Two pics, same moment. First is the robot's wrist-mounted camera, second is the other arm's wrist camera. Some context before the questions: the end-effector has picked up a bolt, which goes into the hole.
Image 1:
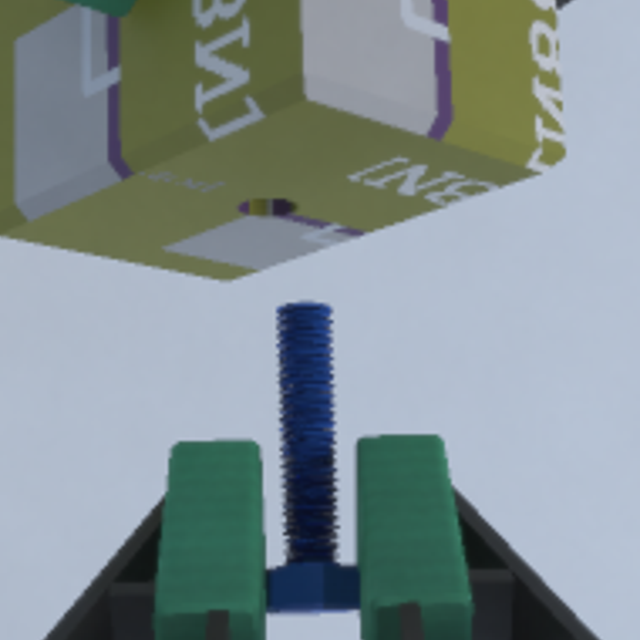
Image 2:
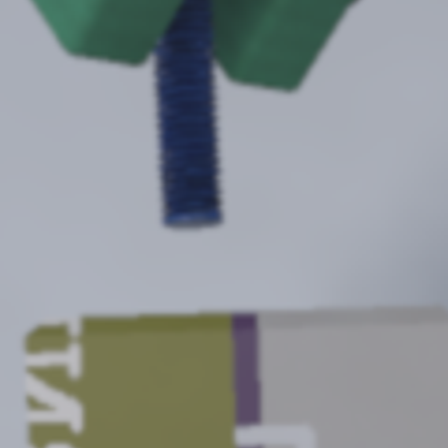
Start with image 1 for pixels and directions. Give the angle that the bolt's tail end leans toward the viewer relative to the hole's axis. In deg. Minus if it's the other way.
-1.5
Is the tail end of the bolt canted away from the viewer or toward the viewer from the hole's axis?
away
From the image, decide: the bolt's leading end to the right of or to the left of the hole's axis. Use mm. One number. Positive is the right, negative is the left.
3
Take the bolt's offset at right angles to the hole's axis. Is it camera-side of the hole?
No.
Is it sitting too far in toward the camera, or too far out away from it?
Too far out away from it
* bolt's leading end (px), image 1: [303, 308]
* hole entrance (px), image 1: [268, 207]
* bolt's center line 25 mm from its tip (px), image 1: [313, 601]
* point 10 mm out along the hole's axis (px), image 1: [271, 320]
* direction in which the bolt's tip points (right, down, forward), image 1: [-0.04, -0.99, 0.15]
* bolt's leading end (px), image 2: [193, 224]
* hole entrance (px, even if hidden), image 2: [233, 338]
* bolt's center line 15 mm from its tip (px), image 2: [182, 29]
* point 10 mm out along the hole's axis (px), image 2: [228, 208]
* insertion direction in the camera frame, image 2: [0.04, 1.00, 0.00]
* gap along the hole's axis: 9 mm
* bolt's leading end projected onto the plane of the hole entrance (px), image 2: [197, 338]
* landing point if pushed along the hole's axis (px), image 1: [300, 210]
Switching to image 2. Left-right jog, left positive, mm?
-3 mm
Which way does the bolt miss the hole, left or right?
left
